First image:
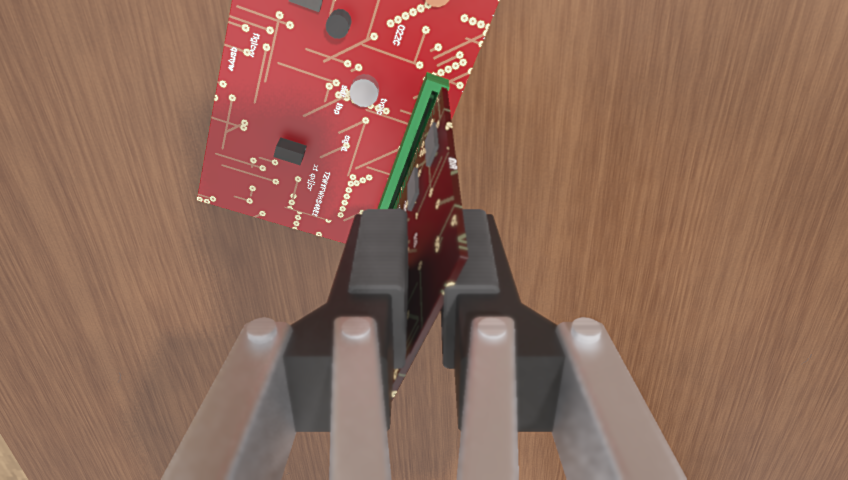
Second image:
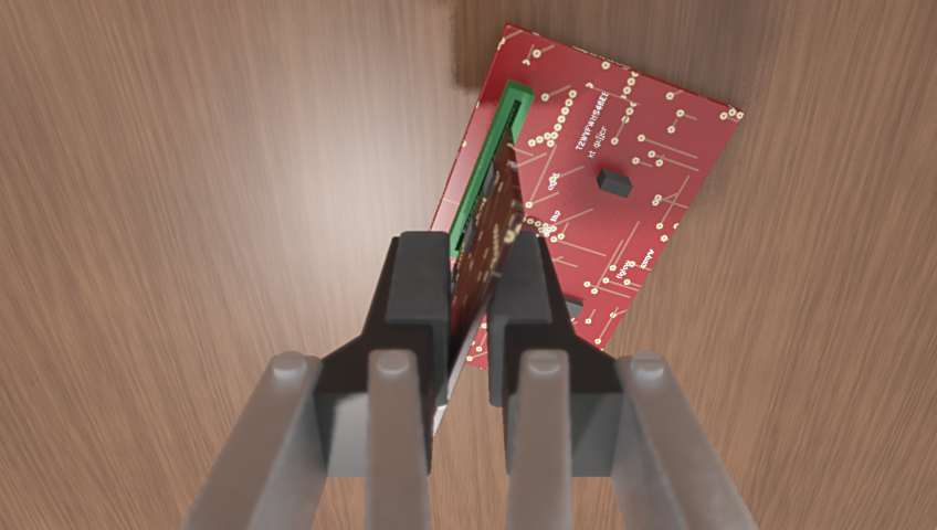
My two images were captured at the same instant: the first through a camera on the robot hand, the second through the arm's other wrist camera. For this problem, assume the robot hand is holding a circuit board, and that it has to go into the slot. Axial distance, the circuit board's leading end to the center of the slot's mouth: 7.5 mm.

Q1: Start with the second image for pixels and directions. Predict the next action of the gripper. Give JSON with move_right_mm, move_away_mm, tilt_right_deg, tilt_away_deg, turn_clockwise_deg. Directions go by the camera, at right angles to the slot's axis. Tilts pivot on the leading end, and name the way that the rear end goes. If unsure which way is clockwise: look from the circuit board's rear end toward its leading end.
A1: {"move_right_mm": 2.5, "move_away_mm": -4.8, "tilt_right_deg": 1, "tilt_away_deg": 9, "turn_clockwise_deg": 0}

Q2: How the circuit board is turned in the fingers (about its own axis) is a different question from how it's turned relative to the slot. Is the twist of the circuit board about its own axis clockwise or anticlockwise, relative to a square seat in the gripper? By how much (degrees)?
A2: Clockwise, 19°
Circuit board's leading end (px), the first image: (415, 159)
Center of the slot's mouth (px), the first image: (408, 164)
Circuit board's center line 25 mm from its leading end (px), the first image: (417, 215)
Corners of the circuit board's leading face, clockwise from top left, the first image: (441, 87), (447, 89), (394, 220), (388, 219)
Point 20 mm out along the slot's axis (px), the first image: (406, 196)
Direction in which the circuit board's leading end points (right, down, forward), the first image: [-0.03, -0.65, 0.76]
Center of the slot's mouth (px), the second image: (486, 180)
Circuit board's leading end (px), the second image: (477, 210)
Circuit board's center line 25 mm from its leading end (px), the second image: (475, 246)
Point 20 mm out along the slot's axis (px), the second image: (487, 216)
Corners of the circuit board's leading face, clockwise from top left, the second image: (505, 127), (511, 129), (452, 285), (446, 283)
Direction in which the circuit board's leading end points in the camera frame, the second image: [0.03, -0.40, 0.91]
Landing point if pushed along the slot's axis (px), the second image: (477, 197)
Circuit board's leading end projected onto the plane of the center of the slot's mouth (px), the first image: (415, 148)

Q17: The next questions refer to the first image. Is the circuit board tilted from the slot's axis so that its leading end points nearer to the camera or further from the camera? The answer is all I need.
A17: Nearer
